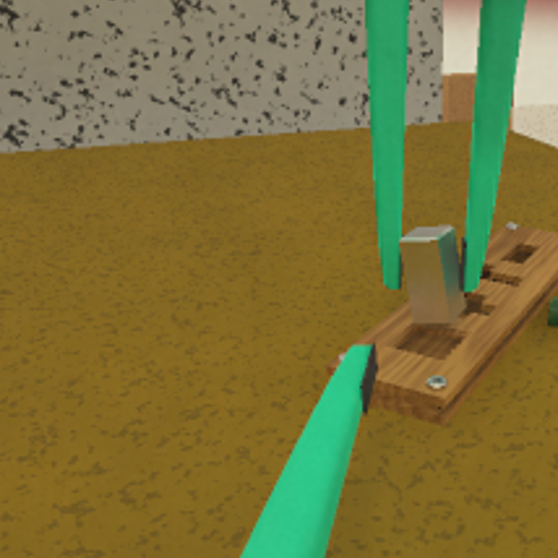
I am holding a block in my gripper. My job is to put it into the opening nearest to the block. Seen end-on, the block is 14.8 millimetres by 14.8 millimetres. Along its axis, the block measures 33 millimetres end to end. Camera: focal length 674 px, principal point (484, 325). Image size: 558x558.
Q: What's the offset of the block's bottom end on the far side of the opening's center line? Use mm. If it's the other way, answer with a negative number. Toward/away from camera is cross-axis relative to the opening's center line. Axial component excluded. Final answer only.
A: 9
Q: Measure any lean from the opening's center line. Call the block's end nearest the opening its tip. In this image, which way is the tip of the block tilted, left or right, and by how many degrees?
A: Right, 9 degrees
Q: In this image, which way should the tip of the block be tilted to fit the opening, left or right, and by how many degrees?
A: Left, 9 degrees
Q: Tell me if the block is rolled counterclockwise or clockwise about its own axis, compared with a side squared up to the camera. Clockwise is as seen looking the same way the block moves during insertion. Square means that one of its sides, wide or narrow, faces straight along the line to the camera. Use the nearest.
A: Clockwise
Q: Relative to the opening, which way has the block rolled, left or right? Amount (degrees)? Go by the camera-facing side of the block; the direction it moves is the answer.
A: Can't tell exactly from this view: probably between 3° left and 27° right. I'd look again from closer, or from another side.
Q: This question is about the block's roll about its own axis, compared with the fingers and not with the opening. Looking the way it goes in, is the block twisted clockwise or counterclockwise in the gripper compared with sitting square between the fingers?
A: It's twisted clockwise in the gripper.
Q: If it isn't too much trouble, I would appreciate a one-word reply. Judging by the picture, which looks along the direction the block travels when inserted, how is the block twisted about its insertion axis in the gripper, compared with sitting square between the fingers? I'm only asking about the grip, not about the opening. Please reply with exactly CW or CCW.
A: CW
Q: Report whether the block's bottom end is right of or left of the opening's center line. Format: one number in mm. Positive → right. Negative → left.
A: 4
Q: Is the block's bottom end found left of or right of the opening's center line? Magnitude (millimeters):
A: Right, 4 mm
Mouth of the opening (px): (428, 338)
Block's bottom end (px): (440, 317)
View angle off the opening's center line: 61°
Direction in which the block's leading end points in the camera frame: [0.12, 0.91, 0.39]
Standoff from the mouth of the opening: 4 mm
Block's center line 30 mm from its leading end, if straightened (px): (441, 240)
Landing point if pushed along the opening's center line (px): (440, 327)
